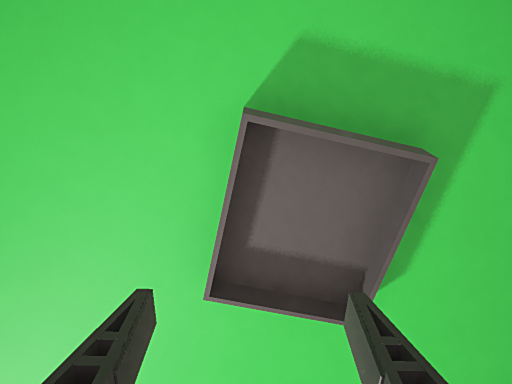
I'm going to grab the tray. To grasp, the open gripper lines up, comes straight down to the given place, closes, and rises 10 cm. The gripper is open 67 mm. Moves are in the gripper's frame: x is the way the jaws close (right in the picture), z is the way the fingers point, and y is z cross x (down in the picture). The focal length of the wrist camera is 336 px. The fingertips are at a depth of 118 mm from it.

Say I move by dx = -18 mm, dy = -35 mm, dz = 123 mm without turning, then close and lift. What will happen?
A finger hits the tray on the way in.
